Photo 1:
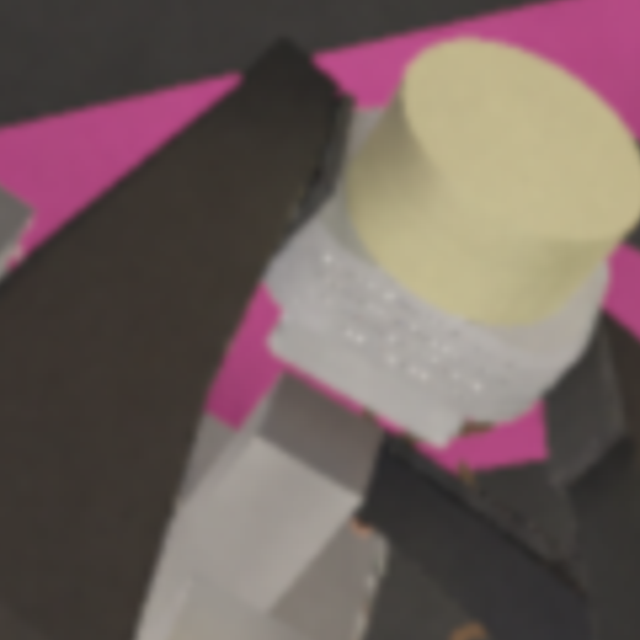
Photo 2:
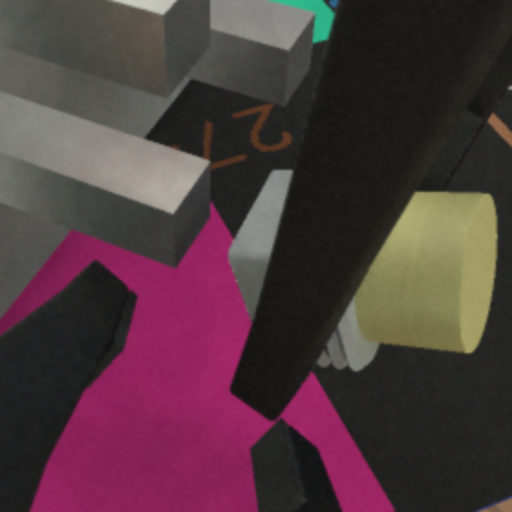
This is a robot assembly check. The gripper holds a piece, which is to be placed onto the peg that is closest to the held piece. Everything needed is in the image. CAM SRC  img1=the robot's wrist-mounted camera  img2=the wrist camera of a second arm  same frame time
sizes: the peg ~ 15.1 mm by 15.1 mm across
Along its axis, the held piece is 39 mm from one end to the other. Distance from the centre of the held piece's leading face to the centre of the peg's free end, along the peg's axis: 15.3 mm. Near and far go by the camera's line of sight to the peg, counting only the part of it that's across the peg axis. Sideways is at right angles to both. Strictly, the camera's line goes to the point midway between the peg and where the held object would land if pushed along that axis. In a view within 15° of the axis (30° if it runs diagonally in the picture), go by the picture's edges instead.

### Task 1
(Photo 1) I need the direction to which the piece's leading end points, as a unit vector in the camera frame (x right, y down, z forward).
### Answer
[-0.39, 0.64, 0.66]

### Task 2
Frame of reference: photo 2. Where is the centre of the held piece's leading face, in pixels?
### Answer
[266, 257]

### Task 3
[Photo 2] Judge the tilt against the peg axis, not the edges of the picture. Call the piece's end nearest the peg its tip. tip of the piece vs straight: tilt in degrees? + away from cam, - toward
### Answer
+12°

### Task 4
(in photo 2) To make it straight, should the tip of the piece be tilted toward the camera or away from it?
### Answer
The tip should be tilted 12° toward the camera.

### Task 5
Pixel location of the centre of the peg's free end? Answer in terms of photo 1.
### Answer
[322, 432]

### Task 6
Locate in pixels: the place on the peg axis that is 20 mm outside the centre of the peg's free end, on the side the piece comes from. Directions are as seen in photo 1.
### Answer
[405, 325]

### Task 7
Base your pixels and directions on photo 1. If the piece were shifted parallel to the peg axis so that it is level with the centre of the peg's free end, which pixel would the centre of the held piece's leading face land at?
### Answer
[327, 408]

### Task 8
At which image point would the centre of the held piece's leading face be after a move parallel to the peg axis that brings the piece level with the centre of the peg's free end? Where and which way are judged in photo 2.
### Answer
[194, 231]

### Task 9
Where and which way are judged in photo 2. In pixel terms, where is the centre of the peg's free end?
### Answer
[192, 215]

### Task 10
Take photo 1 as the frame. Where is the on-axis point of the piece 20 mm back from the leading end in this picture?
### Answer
[455, 237]

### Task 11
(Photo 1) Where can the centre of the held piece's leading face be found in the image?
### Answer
[389, 328]

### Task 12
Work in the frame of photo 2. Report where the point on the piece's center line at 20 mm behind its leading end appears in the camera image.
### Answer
[369, 264]

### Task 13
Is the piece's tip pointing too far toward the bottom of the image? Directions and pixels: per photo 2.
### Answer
Yes

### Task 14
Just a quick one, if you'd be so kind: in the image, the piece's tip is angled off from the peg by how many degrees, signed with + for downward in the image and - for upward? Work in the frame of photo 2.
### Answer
+15°

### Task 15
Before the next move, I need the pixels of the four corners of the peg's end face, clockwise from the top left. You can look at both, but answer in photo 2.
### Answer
[210, 161], [210, 216], [175, 268], [173, 213]

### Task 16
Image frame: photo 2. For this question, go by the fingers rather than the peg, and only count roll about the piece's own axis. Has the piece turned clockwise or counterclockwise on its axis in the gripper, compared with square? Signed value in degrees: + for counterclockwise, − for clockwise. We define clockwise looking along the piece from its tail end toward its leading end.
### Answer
1

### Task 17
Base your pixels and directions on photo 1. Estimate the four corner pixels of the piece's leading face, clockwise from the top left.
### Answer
[339, 213], [503, 309], [443, 451], [263, 348]

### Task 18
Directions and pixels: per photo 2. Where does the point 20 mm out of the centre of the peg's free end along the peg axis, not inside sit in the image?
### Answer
[291, 250]

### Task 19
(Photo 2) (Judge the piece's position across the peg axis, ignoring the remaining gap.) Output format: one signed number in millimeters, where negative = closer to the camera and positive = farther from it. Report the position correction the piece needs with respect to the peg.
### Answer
-4.1
